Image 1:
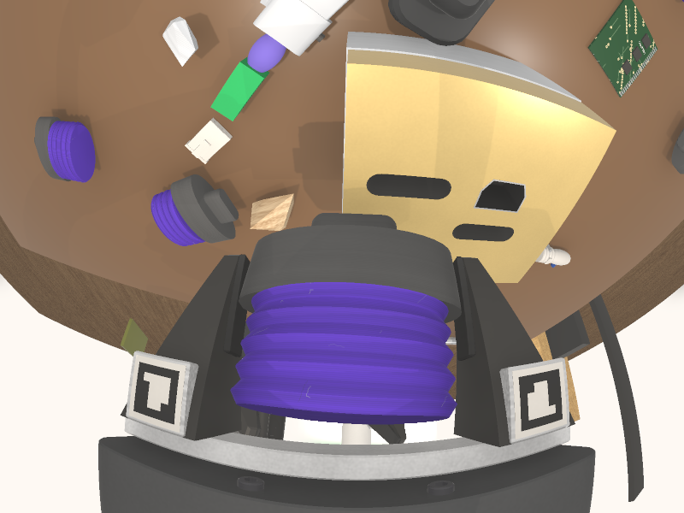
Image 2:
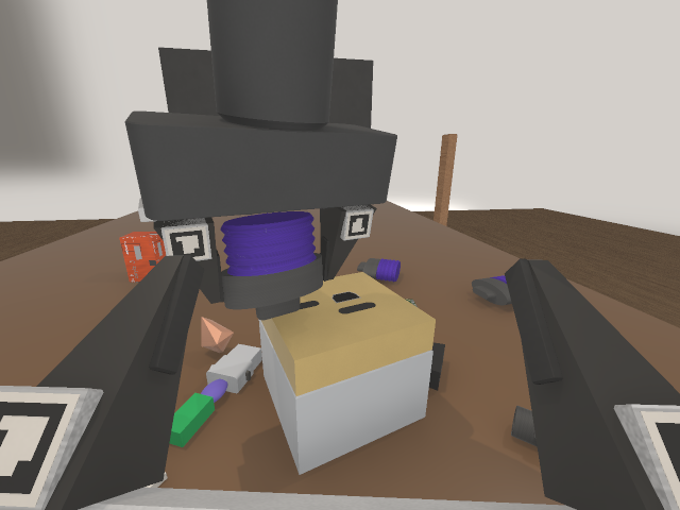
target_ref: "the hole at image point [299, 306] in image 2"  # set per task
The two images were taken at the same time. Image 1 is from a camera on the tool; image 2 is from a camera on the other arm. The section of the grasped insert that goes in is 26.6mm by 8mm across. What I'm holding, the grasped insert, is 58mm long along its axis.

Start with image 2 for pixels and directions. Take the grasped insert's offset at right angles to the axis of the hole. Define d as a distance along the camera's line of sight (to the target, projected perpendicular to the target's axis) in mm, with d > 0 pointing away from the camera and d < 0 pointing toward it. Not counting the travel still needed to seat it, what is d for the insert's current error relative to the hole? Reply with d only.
-15.5

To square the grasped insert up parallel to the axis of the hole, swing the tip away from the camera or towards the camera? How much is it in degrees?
1.1° towards

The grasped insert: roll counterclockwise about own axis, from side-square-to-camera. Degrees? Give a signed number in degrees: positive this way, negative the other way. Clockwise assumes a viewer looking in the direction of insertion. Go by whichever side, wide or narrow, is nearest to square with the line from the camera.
14.7

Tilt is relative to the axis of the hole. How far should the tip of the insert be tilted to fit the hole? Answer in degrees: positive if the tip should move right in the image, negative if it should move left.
-2.0°
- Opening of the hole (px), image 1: (410, 187)
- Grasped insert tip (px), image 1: (354, 222)
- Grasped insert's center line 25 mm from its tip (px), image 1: (350, 290)
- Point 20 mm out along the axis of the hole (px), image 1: (421, 234)
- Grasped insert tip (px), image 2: (279, 312)
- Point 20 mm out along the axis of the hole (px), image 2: (298, 278)
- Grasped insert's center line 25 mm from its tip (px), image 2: (275, 274)
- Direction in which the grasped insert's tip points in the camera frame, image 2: [0.02, 0.94, 0.34]
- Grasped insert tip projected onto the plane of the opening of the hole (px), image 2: (279, 320)
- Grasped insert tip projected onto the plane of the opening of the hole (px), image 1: (354, 211)

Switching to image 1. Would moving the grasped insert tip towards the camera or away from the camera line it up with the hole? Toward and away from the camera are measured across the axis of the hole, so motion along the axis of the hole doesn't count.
Towards
